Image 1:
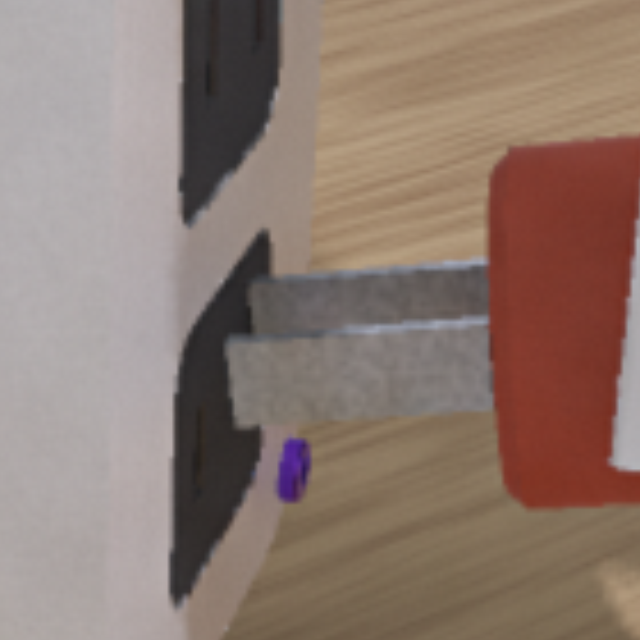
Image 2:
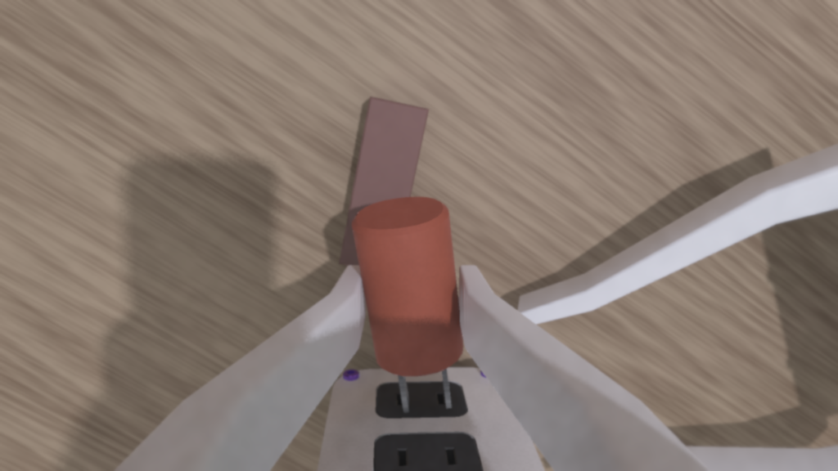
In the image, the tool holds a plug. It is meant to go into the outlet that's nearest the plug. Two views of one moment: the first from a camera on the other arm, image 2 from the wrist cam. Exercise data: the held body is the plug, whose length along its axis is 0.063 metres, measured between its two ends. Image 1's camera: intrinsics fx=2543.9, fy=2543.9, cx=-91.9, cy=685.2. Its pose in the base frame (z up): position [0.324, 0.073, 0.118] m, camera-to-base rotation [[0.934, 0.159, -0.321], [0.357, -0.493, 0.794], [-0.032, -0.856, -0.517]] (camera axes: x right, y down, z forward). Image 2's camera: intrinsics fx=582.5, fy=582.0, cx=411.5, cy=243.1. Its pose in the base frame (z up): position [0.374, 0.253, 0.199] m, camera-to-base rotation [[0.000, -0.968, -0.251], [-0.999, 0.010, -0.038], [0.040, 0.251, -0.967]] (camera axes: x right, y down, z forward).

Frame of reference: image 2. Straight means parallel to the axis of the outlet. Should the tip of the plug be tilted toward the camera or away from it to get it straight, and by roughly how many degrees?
Toward the camera, 9°
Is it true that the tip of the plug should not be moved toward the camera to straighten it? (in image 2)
No
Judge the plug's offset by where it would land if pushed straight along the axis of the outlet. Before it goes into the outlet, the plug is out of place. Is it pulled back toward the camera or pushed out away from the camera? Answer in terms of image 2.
Pulled back
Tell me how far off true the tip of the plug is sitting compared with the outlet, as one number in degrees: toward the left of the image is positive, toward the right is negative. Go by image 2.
-7°
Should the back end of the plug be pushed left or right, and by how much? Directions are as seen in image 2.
Right, 7°
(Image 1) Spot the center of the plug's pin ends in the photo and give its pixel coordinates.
(238, 351)
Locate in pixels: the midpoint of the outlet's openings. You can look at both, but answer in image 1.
(222, 415)
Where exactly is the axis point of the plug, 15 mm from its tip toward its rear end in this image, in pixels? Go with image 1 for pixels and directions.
(445, 335)
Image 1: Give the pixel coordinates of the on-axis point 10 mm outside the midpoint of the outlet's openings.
(353, 432)
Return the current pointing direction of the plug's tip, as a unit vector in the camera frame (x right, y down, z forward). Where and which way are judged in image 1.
[-0.96, 0.04, 0.29]
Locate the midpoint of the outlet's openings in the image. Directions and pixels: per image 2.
(420, 398)
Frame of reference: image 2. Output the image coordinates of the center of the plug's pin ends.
(427, 404)
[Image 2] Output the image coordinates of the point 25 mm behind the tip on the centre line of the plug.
(417, 334)
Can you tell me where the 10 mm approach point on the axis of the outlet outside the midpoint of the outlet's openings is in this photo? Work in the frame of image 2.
(420, 369)
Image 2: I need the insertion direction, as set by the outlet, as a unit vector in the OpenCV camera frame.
[0.00, 0.97, 0.25]
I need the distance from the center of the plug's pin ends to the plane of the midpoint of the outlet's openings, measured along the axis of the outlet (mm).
1.4
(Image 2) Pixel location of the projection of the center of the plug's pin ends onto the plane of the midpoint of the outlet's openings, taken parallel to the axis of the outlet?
(427, 408)
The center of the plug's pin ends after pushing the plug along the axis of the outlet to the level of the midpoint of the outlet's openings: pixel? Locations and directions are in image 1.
(219, 349)
